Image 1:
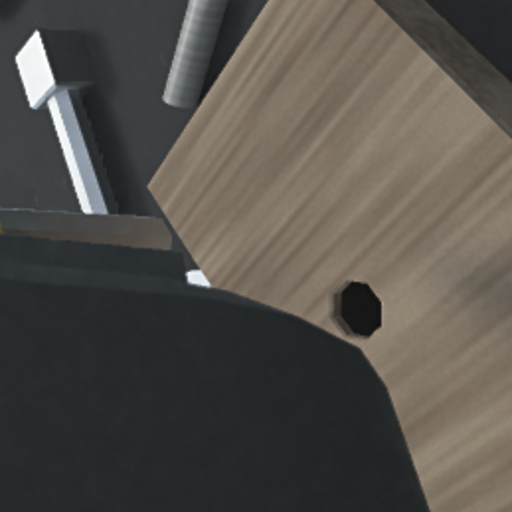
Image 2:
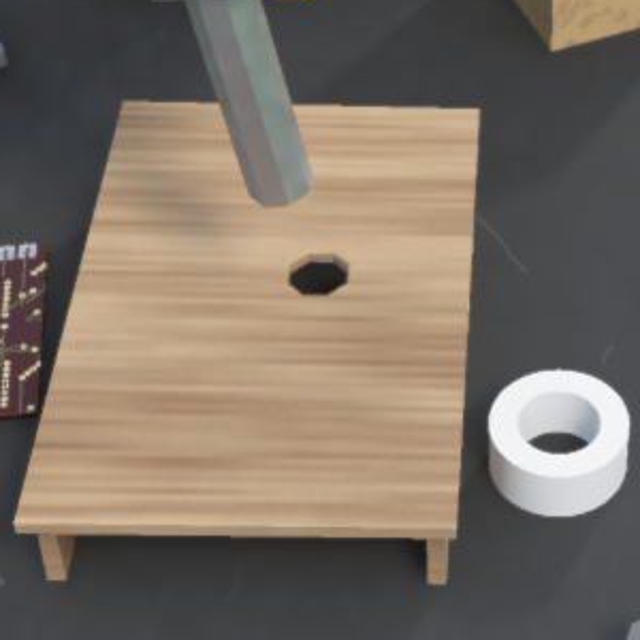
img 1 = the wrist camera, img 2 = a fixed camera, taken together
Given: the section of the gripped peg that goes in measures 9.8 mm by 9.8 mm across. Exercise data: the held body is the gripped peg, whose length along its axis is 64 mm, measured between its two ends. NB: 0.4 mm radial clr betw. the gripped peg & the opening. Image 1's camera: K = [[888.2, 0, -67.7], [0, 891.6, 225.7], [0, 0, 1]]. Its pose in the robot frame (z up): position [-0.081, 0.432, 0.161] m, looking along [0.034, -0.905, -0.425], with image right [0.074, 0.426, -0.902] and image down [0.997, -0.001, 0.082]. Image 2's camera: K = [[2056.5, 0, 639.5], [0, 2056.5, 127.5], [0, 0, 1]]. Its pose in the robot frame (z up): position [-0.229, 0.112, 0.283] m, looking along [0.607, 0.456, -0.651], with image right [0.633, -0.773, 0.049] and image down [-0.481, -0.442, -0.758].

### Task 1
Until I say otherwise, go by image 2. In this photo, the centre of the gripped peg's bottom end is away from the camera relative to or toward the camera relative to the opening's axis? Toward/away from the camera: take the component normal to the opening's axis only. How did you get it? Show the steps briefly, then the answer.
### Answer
Image 2: tip at x=281, y=187, opening at x=317, y=272
Image 1: tip at x=152, y=244, opening at x=354, y=309
Let g be the gap along the axis, d the offset away from image 2's camera, and s the offset to the right in image 2
s ≈ -4.8 mm
In image 2 it looks 14.1 mm out along the axis: 0.71 g + 0.7 d + 0.01 s = 14.1
In image 1 it looks 29.8 mm out along the axis: 0.65 g - 0.45 d + 0.61 s = 29.8
Solving: g = 37.8 mm, d = -18.1 mm
Answer: toward
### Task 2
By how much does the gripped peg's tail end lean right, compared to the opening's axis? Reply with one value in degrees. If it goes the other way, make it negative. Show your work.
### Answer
Tip at x=281, y=187
30 mm back along its center line: x=236, y=44
If it were straight, that would be at x=269, y=41
The difference has a component of 32.4 px left
At about 6.71 px/mm, that's 32.4 / 6.71 = 4.8 mm
Its tail end leans asin(4.8 / 30) = 9° that way, so its tip points right
Answer: -9
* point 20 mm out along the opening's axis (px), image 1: x=276, y=323
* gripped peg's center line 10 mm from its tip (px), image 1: x=111, y=243
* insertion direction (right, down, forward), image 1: [0.90, -0.08, 0.42]
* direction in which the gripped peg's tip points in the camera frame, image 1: [0.85, 0.04, 0.52]
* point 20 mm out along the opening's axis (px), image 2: x=311, y=190
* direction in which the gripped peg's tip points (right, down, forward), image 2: [0.11, 0.74, 0.66]
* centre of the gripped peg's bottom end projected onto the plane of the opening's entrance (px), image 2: x=295, y=348
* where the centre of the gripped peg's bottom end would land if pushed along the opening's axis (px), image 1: x=303, y=227
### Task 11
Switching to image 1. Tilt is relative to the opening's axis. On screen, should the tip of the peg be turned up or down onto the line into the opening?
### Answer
up
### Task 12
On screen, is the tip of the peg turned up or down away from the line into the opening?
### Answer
down
